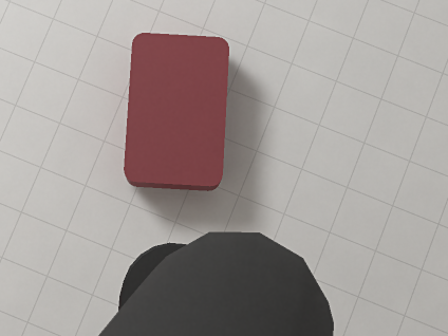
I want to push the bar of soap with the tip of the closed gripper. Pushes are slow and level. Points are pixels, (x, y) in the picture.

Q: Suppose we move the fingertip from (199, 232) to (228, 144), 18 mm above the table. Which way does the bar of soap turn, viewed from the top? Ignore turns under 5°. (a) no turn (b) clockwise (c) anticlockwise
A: c
